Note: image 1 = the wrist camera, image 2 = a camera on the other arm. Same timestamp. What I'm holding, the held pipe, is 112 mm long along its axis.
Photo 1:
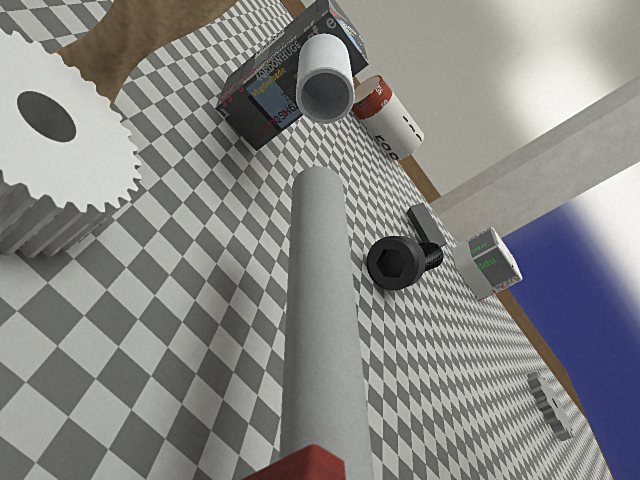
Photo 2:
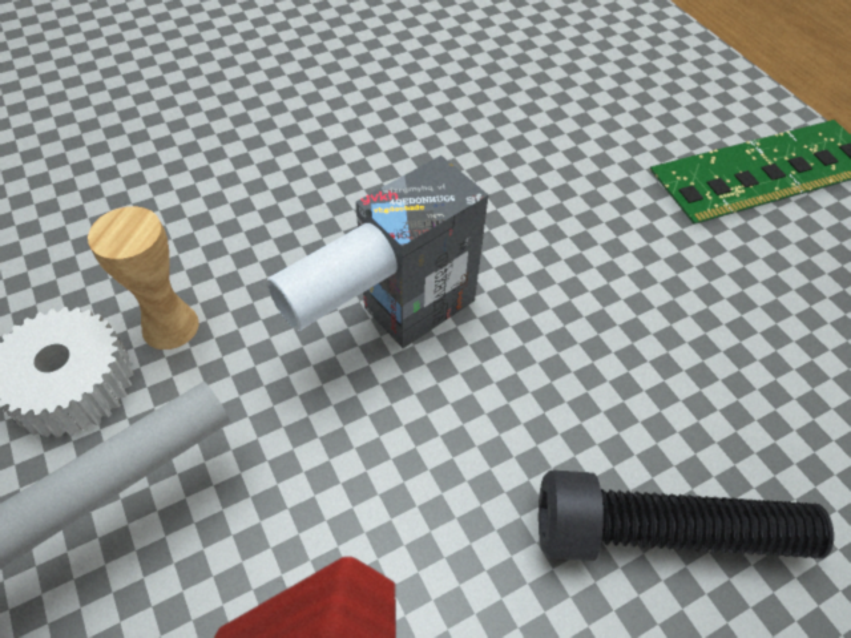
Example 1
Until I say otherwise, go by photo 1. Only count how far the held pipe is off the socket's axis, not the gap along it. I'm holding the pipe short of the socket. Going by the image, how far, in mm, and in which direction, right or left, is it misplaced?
2.6 mm, left

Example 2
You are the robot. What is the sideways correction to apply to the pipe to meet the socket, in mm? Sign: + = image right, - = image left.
+2.6 mm

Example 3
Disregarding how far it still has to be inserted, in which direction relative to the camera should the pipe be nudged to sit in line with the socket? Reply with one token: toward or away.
toward

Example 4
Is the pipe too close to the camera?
No.
